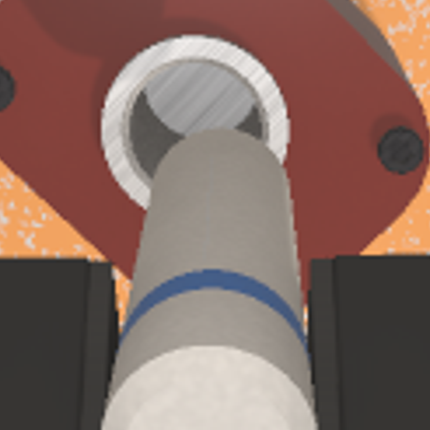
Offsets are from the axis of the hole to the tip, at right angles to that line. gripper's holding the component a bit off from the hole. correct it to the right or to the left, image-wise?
to the left
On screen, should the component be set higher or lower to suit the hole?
higher
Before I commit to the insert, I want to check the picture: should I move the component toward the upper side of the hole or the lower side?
Move it toward the upper side in the picture.
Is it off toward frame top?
No
